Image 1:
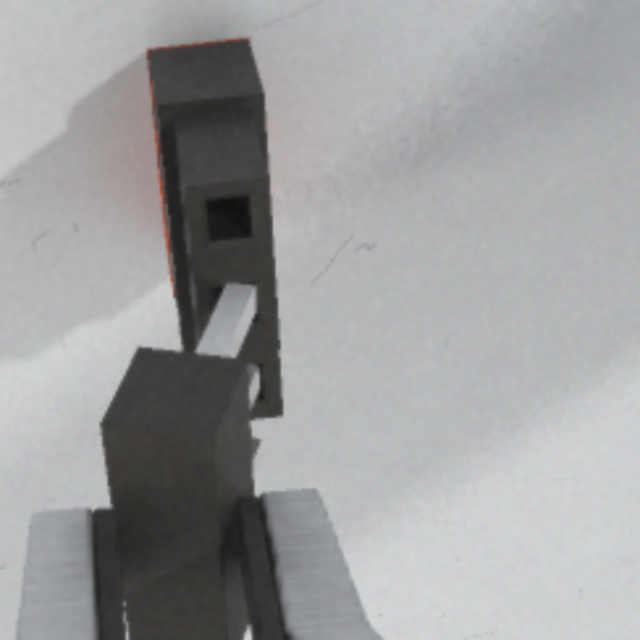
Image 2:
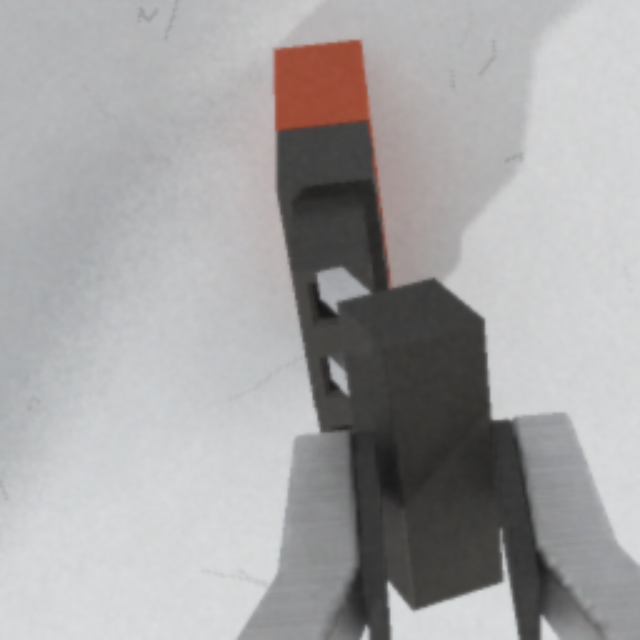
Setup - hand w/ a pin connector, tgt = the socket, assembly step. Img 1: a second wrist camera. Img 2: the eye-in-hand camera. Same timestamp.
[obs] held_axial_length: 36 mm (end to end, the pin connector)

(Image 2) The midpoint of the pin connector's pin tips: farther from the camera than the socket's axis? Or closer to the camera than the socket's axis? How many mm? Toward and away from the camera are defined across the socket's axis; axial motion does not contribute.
6.2 mm closer

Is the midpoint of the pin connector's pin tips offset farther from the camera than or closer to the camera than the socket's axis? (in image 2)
closer

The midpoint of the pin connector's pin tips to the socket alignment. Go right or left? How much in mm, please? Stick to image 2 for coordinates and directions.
0.6 mm right

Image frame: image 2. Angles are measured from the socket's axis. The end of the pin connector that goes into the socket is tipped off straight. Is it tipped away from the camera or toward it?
away

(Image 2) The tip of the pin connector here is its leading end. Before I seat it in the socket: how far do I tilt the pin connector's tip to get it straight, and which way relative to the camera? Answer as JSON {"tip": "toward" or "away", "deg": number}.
{"tip": "toward", "deg": 8}

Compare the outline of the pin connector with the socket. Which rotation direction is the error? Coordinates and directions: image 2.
Clockwise

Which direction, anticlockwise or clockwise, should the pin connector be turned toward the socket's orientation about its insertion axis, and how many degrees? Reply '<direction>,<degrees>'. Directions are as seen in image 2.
anticlockwise,2
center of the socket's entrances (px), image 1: (236, 307)
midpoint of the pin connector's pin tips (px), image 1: (245, 375)
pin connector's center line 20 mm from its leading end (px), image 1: (205, 471)
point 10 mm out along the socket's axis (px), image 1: (244, 344)
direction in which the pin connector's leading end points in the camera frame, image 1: [0.25, -0.73, 0.63]
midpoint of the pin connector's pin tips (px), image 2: (341, 363)
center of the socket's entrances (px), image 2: (346, 375)
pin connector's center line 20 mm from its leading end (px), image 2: (397, 420)
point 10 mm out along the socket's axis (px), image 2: (348, 413)
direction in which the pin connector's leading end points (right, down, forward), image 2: [-0.43, -0.50, 0.75]
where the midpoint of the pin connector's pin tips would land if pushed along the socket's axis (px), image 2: (340, 338)
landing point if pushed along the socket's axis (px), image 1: (240, 349)

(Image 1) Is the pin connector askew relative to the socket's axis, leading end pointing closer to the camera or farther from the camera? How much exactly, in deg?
4° closer

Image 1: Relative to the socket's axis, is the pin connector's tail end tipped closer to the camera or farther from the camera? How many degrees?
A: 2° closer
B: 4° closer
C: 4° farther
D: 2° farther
C
